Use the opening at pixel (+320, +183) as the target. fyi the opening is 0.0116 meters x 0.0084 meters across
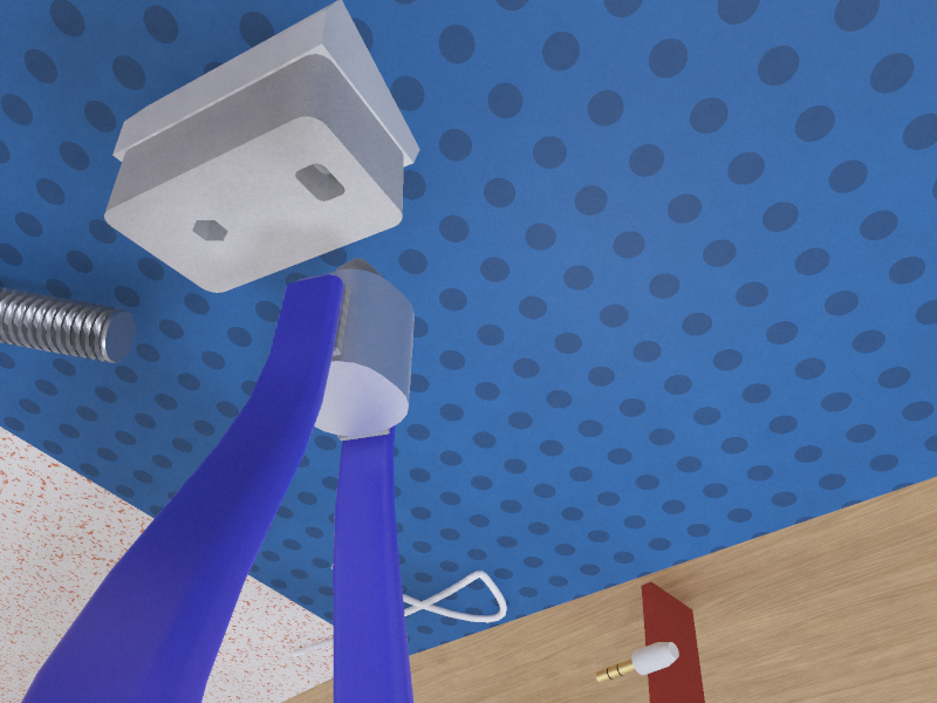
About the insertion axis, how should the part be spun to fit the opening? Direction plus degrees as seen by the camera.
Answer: CW 7°

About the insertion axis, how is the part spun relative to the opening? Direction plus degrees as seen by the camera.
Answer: CCW 7°

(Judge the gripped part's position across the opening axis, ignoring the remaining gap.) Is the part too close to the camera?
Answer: Yes.

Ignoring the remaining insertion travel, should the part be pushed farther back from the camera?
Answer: Yes.

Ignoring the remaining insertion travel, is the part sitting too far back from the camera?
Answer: No.

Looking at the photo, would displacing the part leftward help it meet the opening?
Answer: Yes

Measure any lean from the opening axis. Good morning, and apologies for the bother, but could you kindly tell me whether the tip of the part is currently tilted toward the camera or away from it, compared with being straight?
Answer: Away

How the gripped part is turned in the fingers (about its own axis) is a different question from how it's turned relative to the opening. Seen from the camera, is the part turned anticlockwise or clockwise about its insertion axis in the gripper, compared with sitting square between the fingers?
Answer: Anticlockwise

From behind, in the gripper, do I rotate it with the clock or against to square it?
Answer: with

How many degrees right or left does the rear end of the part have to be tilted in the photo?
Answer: 4° right.

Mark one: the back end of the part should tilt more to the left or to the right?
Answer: right

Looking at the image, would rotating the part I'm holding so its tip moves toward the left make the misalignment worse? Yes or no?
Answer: No
